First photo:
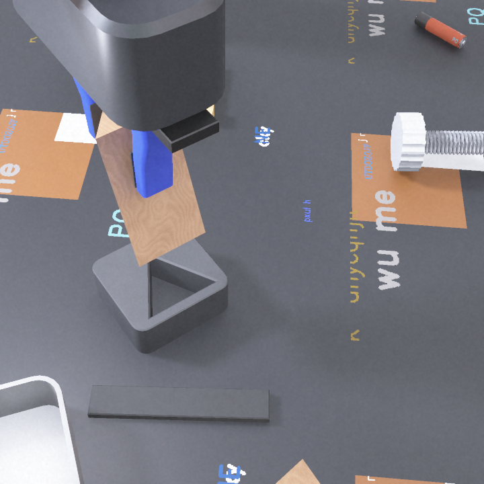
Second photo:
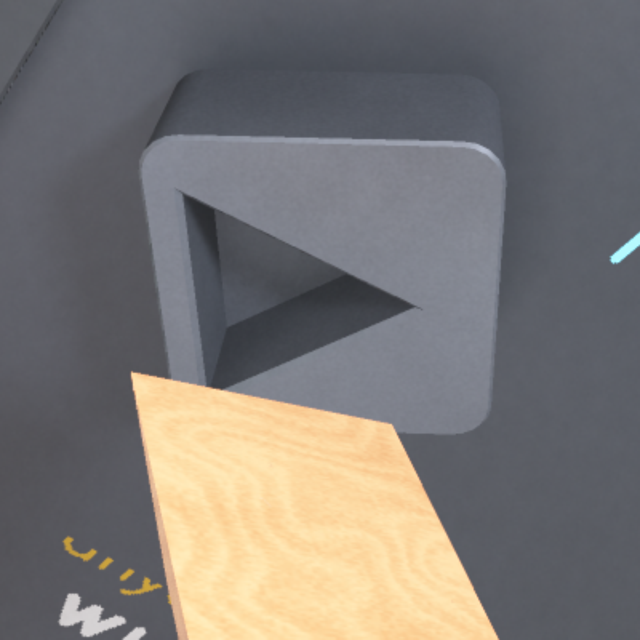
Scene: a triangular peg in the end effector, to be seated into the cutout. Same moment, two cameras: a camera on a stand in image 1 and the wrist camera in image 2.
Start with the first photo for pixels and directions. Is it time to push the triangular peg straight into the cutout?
Not yet. Tilt the triangular peg's back end 10° to the right and 19° toward the viewer, pivoting on its tip. Move the triangular peg 2.6 mm to the right. Then push it straight in.
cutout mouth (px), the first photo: (171, 283)
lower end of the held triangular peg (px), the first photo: (162, 241)
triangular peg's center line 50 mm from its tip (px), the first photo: (135, 155)
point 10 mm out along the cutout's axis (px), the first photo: (170, 272)
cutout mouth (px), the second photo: (267, 307)
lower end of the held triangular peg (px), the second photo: (234, 463)
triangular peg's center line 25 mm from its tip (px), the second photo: (280, 612)
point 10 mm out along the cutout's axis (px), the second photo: (258, 346)
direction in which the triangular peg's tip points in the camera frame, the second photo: [-0.35, -0.50, 0.79]
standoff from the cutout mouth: 37.4 mm
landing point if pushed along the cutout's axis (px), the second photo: (273, 295)
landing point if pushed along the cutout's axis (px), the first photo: (167, 284)

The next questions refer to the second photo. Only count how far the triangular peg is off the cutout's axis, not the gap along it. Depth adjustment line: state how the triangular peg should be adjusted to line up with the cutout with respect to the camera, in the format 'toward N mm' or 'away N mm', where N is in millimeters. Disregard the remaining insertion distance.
away 2.6 mm

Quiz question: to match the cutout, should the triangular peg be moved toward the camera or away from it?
Away from it
